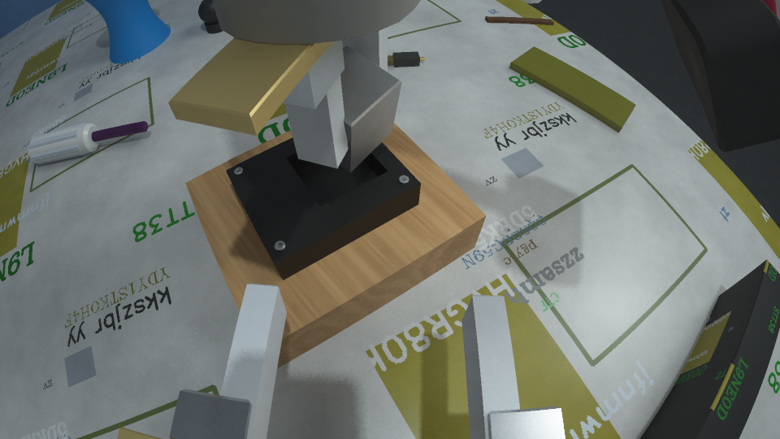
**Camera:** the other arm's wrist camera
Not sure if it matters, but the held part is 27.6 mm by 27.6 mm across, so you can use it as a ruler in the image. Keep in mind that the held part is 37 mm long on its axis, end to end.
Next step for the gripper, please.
Tilt the held part's rear end 3° left and 15° farther from the camera, pivoting on its leading end. Roll it 17° clockwise, as seen from its rear end. Move the held part 7 mm left. Then slide it straight in.

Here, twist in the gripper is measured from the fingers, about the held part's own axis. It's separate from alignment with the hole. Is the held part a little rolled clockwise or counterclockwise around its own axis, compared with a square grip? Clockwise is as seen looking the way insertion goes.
clockwise
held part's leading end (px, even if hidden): [347, 134]
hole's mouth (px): [335, 164]
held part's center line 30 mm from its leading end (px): [348, 92]
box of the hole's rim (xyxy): [286, 128, 388, 206]
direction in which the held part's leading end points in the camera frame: [-0.08, 0.33, 0.94]
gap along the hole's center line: 16 mm
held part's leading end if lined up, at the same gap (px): [331, 140]
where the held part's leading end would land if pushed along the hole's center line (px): [350, 158]
